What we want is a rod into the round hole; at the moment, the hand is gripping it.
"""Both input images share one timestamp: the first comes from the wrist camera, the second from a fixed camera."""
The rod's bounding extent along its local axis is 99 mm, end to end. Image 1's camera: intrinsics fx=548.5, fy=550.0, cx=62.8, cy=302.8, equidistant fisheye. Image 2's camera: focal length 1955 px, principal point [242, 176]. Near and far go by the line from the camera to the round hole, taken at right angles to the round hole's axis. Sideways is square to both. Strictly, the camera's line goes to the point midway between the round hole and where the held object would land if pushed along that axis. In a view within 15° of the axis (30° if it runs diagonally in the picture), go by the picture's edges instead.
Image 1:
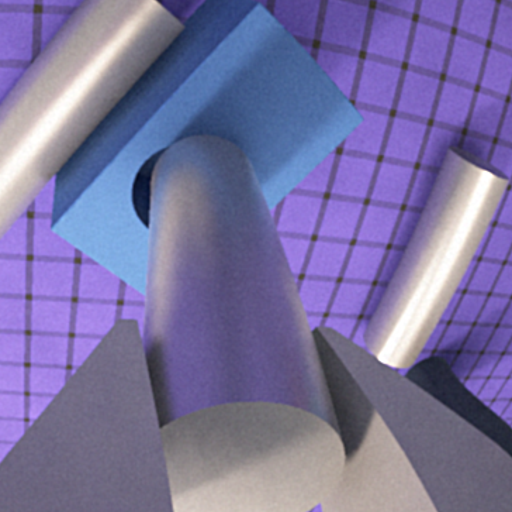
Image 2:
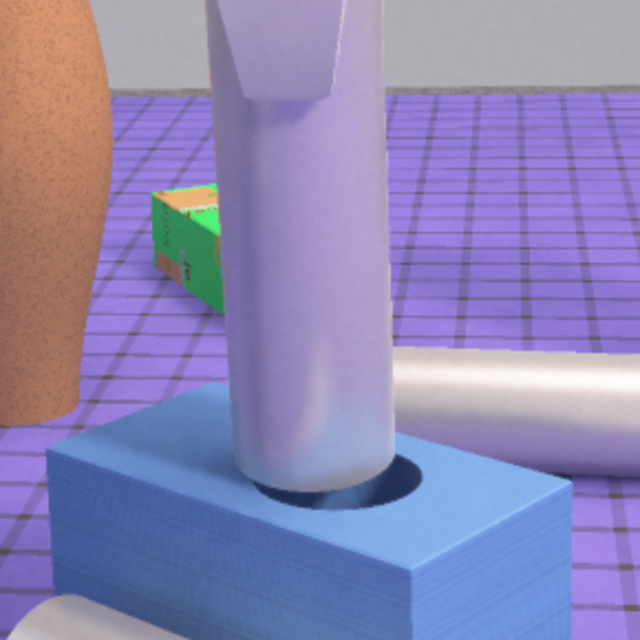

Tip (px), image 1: [203, 185]
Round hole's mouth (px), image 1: [184, 193]
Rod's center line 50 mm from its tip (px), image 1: [218, 281]
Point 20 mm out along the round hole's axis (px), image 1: [196, 226]
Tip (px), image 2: [314, 450]
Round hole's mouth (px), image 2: [337, 476]
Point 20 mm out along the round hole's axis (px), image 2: [335, 372]
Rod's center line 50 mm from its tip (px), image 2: [302, 198]
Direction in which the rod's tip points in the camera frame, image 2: [0.05, 0.93, 0.36]
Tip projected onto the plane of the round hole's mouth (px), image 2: [314, 466]
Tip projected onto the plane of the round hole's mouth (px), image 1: [201, 180]
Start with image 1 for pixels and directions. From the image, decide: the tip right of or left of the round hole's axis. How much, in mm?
Right, 6.2 mm
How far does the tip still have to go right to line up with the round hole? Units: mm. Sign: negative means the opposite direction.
-6.2
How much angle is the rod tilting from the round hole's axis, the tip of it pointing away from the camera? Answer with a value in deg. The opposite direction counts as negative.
4
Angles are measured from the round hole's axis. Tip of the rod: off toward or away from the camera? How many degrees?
Away, 4°
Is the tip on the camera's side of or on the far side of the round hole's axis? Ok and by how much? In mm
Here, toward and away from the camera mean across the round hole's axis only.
Camera's side, 1.6 mm
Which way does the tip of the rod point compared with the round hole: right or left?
Right
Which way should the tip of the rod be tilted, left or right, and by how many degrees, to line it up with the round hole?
Left, 7 degrees
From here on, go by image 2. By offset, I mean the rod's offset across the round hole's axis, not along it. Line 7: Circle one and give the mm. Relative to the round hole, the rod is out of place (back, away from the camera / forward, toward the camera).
Back, away from the camera, 4.9 mm
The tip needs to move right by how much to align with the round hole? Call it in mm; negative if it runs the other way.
4.2
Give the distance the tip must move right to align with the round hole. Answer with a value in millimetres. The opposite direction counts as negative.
4.2
